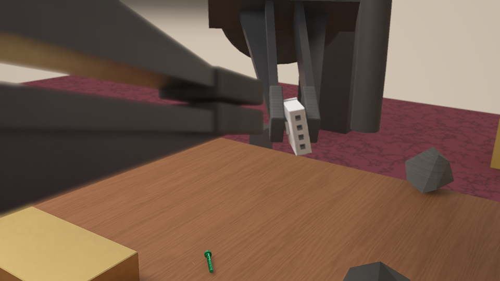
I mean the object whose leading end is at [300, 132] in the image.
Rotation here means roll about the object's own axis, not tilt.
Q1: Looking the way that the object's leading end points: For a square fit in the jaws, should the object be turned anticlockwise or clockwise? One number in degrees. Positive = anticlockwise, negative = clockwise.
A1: 12.0
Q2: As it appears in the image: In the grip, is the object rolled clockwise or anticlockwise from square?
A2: Anticlockwise
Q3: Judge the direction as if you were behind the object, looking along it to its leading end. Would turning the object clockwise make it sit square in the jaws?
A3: No
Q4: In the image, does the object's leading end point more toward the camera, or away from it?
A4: Toward
